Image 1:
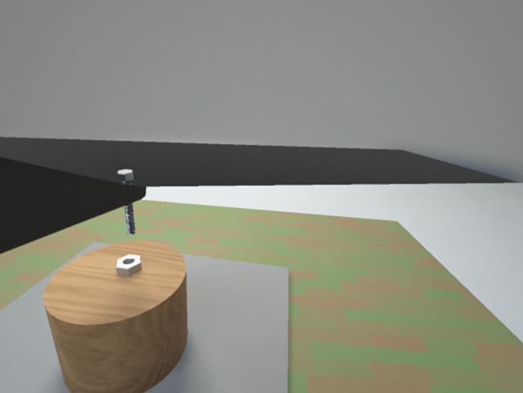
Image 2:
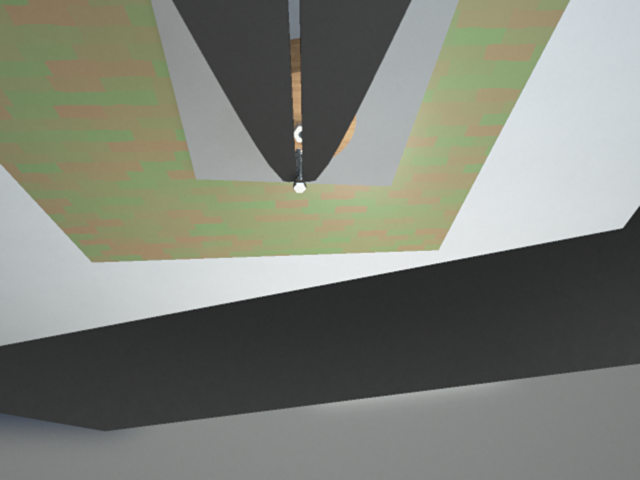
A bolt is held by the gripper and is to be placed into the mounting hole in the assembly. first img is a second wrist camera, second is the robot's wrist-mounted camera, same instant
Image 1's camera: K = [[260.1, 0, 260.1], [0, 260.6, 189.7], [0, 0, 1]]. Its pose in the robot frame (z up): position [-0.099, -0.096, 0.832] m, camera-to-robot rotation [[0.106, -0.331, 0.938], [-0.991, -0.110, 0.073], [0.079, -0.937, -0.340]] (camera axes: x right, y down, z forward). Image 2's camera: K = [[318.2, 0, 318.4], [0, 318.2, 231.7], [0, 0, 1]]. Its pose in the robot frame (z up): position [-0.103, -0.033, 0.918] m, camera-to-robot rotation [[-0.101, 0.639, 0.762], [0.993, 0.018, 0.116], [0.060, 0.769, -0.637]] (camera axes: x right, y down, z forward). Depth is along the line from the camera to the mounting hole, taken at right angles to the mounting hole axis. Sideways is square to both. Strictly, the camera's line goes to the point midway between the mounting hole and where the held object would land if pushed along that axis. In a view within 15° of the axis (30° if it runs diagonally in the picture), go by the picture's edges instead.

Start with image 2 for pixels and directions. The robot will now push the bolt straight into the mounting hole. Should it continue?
No. Move the bolt 3.1 mm to the right. Then slide it straight in.
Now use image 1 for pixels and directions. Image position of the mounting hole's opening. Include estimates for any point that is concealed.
(128, 260)
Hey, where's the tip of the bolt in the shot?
(131, 233)
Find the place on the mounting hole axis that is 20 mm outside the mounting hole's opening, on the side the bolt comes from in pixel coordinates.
(125, 226)
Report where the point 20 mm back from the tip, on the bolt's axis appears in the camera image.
(127, 196)
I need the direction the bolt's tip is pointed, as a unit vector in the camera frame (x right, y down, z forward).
[-0.08, 0.94, 0.34]
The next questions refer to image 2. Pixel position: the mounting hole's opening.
(303, 134)
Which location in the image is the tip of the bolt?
(298, 150)
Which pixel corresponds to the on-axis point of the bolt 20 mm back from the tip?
(299, 173)
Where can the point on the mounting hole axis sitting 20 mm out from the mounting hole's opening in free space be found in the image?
(304, 154)
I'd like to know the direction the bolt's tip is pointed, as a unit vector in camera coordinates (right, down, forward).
[-0.06, -0.77, 0.64]
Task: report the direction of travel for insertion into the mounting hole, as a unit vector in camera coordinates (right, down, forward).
[-0.06, -0.77, 0.64]
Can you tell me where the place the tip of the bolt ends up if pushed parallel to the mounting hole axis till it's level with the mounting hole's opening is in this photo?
(298, 134)
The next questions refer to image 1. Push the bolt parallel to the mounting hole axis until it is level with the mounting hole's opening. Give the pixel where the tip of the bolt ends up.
(134, 261)
